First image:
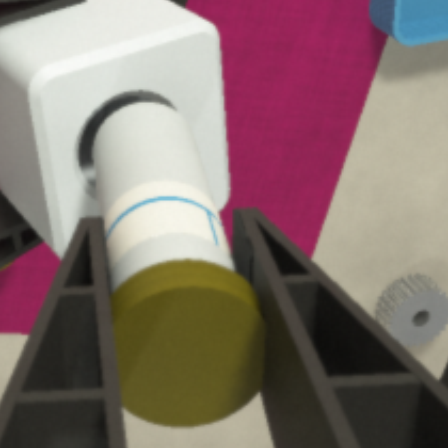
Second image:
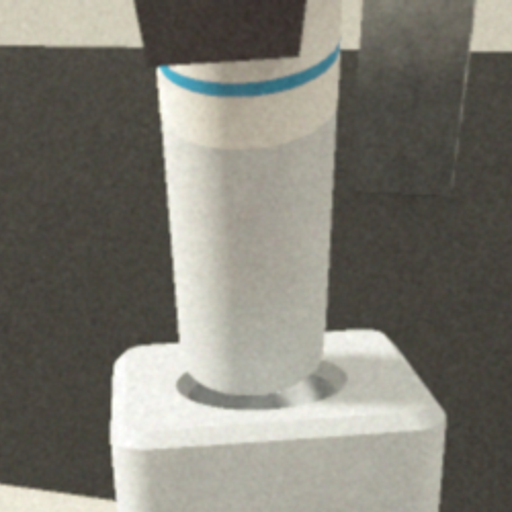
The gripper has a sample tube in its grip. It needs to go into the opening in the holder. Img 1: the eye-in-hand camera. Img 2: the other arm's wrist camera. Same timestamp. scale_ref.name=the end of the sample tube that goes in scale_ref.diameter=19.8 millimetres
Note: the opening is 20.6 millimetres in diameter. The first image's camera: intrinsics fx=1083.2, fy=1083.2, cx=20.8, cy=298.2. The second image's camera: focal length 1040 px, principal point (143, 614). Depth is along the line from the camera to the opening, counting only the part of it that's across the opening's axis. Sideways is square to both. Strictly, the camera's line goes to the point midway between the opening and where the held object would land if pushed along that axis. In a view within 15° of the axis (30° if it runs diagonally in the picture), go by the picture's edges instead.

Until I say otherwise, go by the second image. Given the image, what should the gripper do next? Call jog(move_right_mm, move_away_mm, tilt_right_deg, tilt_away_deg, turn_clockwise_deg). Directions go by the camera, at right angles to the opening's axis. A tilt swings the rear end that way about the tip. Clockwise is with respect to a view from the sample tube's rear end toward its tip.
jog(1.1, -1.4, 0, 21, 0)
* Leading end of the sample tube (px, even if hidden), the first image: (143, 148)
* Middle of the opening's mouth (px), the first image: (129, 149)
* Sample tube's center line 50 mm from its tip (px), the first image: (170, 279)
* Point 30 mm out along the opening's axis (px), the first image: (203, 210)
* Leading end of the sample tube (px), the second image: (252, 354)
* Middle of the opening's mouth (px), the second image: (260, 380)
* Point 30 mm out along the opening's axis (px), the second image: (257, 149)
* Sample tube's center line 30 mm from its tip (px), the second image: (249, 148)
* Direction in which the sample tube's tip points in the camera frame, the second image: [0.09, 0.61, 0.79]
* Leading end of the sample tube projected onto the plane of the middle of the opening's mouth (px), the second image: (252, 377)
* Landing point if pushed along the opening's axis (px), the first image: (135, 142)
